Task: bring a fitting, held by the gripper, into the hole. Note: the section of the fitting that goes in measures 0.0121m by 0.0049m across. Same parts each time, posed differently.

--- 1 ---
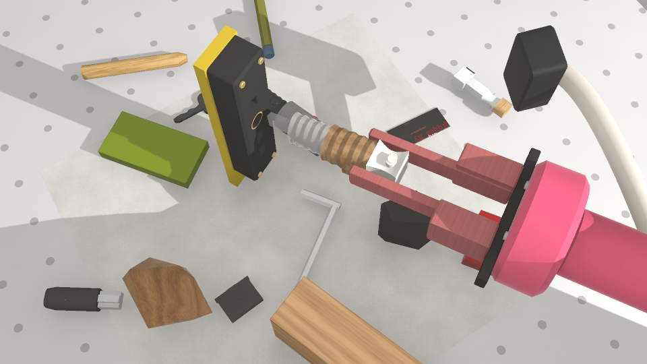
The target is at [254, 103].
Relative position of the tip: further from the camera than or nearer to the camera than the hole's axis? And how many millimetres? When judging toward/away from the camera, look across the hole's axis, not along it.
24.1 mm further
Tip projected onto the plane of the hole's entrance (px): [263, 114]
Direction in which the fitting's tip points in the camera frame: [-0.89, -0.38, 0.25]

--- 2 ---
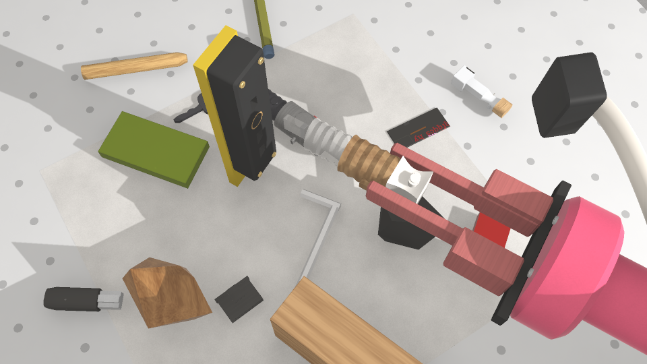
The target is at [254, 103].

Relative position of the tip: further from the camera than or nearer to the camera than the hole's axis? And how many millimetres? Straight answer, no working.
0.0 mm
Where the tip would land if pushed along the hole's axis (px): [254, 103]
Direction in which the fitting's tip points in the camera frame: [-0.86, -0.47, 0.21]

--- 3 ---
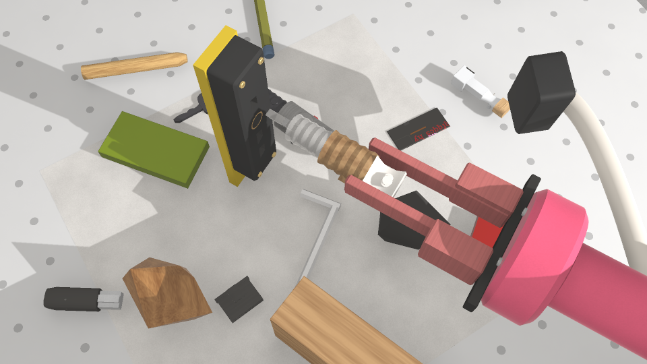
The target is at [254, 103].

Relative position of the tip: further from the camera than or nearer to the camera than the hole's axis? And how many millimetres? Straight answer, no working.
10.6 mm further
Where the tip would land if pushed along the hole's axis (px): [258, 107]
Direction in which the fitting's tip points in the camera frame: [-0.85, -0.50, 0.17]

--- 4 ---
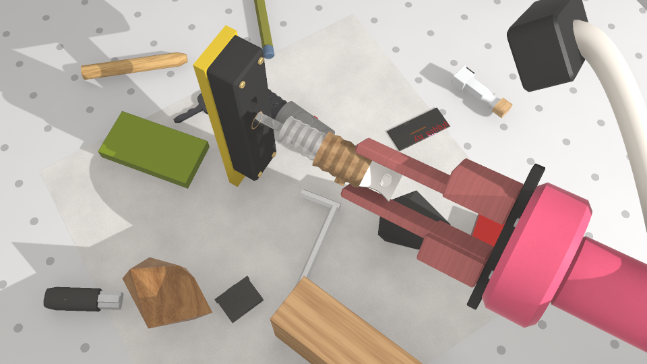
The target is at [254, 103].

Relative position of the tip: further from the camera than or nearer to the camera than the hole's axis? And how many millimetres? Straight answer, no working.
4.2 mm nearer
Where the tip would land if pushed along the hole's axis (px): [247, 110]
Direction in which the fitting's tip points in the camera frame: [-0.89, -0.46, 0.07]

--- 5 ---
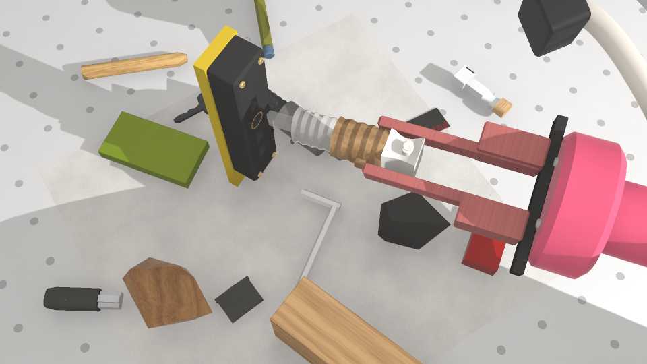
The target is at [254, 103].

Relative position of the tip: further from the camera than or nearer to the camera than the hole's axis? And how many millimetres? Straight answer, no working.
5.2 mm nearer
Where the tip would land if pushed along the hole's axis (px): [249, 106]
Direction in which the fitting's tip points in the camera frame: [-0.93, -0.29, 0.21]

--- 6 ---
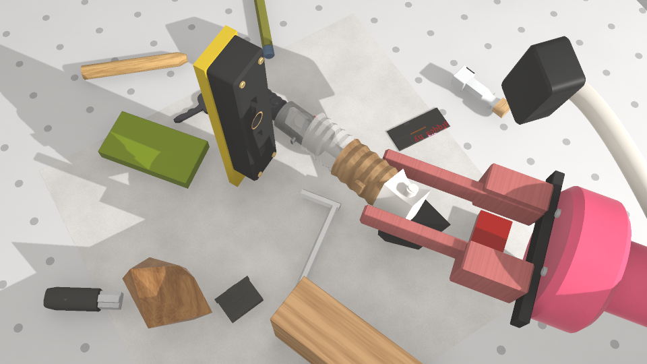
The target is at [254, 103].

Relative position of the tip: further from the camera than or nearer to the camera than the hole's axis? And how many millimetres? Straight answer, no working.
10.1 mm nearer
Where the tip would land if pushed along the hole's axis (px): [252, 93]
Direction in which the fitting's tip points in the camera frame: [-0.74, -0.61, 0.28]

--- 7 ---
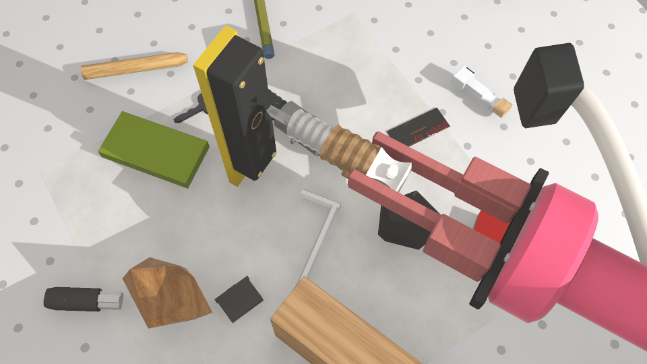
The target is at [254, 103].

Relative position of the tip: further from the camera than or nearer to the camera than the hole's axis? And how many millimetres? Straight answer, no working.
5.0 mm further
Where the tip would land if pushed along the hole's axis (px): [257, 103]
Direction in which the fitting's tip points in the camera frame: [-0.86, -0.47, 0.21]

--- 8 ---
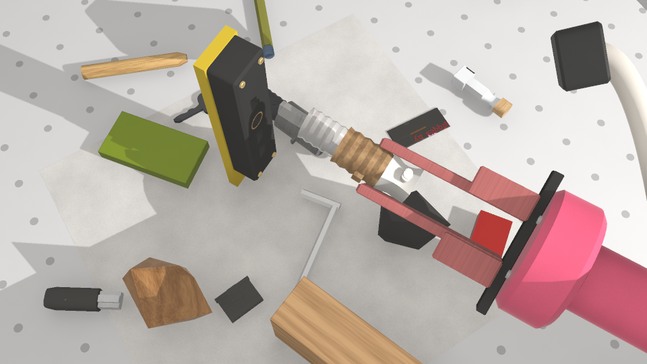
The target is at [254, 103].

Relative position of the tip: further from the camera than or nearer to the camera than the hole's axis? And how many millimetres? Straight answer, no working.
1.7 mm nearer
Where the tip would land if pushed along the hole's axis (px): [257, 94]
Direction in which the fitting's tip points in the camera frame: [-0.84, -0.53, 0.04]
